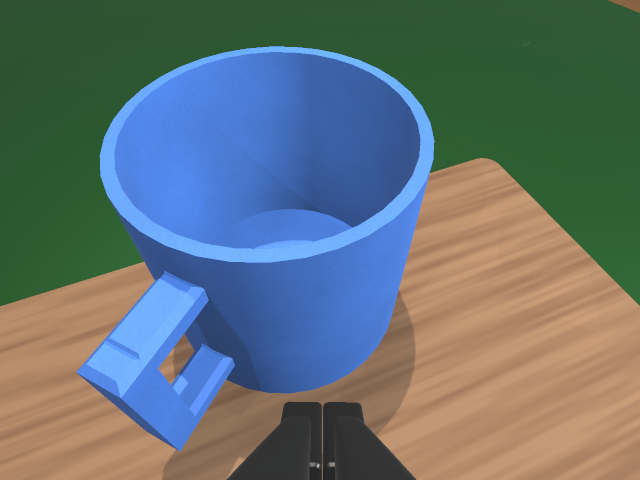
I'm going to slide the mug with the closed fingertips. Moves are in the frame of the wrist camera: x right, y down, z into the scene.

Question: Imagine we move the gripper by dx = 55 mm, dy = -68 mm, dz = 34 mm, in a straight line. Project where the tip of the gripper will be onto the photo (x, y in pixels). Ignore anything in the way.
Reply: (488, 180)

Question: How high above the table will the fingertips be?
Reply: 52 mm

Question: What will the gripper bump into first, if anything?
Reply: The mug

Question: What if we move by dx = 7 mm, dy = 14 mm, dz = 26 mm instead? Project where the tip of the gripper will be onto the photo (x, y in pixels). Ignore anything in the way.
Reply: (344, 443)
